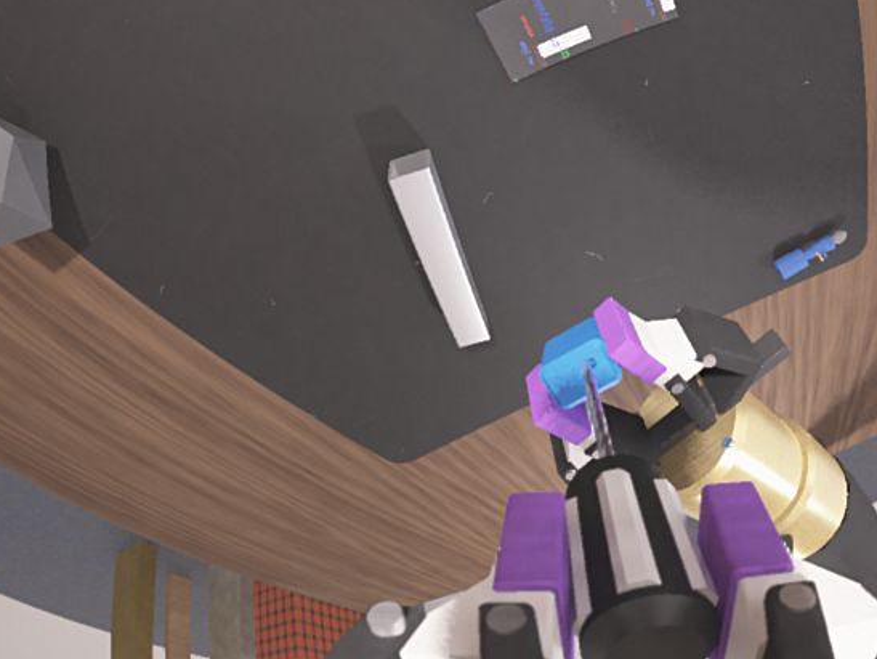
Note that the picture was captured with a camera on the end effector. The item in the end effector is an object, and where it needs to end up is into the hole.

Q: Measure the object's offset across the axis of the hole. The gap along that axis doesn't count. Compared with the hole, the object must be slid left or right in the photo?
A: Right
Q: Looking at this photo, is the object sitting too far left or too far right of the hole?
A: It's sitting too far left.
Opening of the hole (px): (591, 363)
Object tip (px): (585, 362)
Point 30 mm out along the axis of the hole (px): (593, 400)
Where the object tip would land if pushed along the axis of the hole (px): (585, 362)
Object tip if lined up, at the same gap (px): (591, 363)
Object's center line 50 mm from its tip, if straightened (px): (586, 433)
